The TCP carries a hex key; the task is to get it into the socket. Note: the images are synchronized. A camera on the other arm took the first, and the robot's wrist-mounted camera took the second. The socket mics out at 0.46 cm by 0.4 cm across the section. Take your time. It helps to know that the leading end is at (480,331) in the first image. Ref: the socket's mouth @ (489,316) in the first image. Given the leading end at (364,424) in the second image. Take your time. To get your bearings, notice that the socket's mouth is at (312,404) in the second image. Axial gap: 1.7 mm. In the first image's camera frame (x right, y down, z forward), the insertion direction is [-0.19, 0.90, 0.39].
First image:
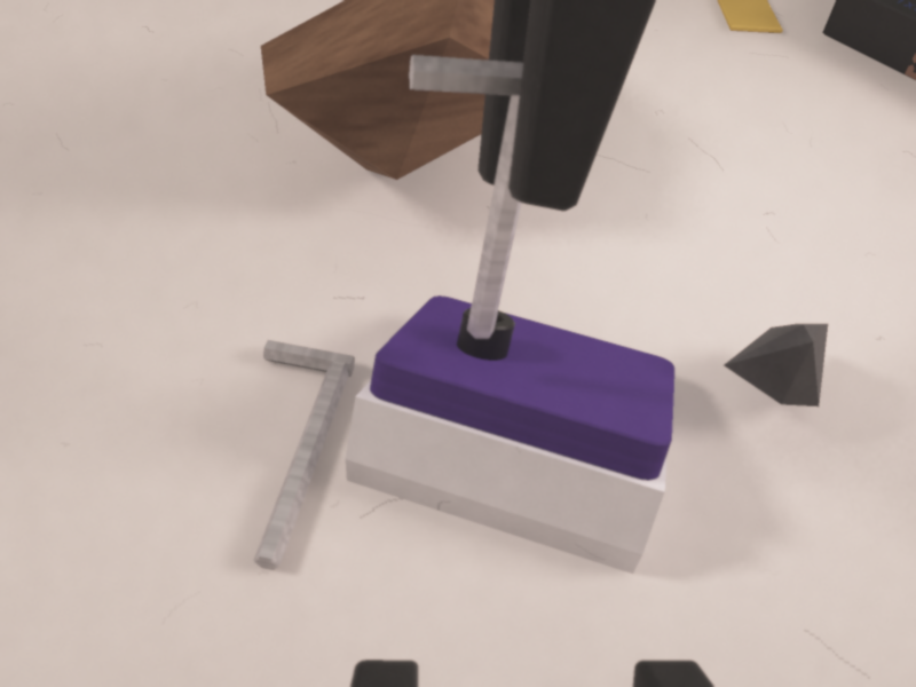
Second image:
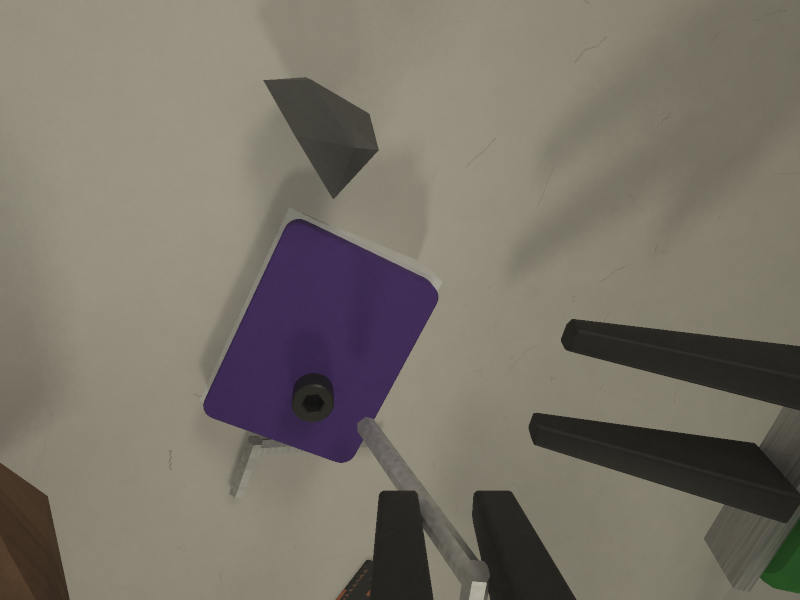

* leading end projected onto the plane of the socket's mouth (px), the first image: (477,341)
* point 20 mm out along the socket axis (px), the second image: (311,457)
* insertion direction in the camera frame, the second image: [-0.16, -0.27, 0.95]
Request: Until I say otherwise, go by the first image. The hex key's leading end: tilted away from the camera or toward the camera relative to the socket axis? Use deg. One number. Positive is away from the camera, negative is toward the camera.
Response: +20.2
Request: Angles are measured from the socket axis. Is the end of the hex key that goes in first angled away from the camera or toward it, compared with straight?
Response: away
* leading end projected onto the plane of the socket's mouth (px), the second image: (364,420)
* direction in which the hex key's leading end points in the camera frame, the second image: [-0.46, -0.36, 0.81]
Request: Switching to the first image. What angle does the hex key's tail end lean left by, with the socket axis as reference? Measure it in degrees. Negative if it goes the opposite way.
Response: +0.8
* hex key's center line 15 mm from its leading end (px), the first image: (495,255)
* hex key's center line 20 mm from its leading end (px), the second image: (407,484)
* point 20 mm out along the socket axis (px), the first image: (515,203)
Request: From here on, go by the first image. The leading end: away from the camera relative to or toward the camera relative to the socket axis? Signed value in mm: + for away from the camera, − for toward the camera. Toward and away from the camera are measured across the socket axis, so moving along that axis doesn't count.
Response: -12.0
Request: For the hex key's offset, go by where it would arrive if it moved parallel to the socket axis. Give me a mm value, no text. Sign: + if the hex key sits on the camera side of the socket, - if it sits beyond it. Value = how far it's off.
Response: 12.0
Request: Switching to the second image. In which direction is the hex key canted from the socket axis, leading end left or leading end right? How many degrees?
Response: 18.5° left
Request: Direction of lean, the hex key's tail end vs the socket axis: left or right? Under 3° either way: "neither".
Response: right
